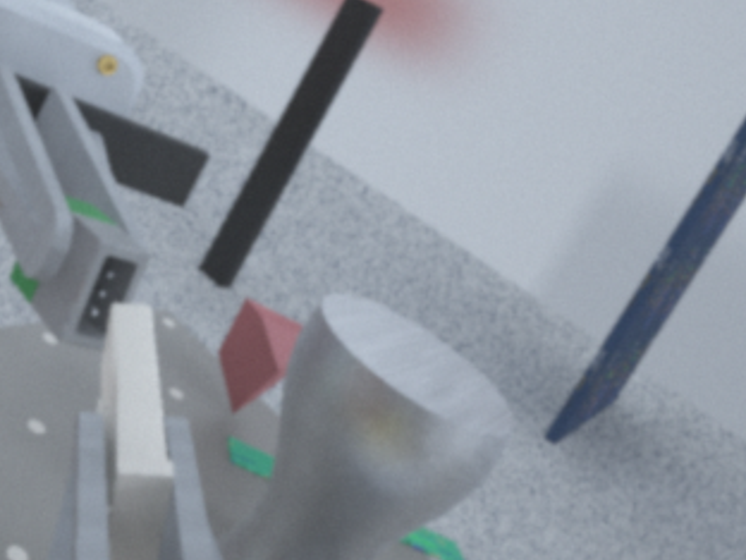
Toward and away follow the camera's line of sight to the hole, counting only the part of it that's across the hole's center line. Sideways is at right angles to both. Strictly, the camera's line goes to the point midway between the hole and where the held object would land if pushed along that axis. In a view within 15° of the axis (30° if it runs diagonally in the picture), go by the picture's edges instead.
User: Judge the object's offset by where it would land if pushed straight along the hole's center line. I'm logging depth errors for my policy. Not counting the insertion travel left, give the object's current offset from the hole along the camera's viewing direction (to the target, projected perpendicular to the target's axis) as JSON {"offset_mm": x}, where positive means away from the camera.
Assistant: {"offset_mm": 1.1}

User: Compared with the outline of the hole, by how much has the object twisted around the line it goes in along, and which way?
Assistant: Anticlockwise, 20°.

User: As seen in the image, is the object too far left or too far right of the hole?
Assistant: Too far left

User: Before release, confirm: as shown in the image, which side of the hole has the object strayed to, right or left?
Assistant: Left

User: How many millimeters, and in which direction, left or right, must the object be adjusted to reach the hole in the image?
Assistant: 2.0 mm, right

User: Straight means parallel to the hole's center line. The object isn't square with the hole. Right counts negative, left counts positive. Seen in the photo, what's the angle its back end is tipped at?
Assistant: 24°

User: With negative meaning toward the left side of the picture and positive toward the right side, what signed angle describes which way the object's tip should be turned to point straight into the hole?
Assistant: -24°

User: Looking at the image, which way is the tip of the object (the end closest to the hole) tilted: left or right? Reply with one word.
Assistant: right
